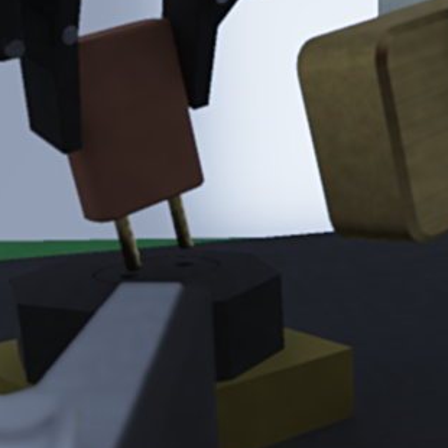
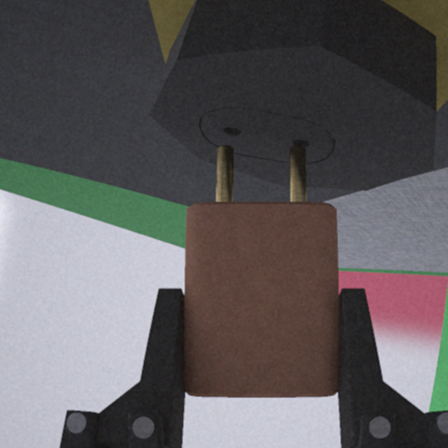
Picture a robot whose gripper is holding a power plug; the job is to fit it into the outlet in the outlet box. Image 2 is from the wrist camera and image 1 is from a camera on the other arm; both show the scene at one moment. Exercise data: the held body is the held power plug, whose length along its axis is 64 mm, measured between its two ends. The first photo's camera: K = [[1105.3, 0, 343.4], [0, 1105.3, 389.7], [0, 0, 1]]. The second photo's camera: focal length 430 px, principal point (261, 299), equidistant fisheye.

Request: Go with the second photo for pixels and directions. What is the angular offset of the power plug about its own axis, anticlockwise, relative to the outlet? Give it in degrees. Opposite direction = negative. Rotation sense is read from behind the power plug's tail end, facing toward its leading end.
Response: 3

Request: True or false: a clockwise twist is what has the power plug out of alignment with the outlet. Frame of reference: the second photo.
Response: False

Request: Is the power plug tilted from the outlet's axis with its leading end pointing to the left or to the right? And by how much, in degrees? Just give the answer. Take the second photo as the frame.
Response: left, 10°

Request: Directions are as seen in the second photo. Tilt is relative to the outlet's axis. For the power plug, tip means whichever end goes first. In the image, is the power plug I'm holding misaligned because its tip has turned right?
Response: No

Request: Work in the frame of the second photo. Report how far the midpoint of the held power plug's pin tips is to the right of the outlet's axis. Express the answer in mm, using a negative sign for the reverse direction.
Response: -1

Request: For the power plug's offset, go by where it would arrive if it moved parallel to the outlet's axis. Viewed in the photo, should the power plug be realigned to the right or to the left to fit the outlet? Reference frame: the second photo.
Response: Right

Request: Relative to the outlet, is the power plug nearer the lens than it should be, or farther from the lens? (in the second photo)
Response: Nearer

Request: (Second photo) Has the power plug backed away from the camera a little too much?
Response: No
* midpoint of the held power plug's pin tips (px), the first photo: (160, 258)
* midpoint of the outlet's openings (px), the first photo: (157, 269)
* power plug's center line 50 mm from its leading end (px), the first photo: (117, 84)
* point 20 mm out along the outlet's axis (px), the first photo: (151, 201)
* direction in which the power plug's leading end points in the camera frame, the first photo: [0.16, 0.89, 0.43]
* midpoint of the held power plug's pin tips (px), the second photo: (261, 147)
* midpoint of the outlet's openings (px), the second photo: (266, 138)
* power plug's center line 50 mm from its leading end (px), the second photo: (261, 338)
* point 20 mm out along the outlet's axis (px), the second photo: (253, 206)
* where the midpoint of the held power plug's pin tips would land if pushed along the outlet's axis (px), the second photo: (263, 135)
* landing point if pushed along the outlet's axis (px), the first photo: (161, 270)

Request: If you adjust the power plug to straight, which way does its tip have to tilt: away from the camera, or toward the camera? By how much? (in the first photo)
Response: Toward the camera, 5 degrees
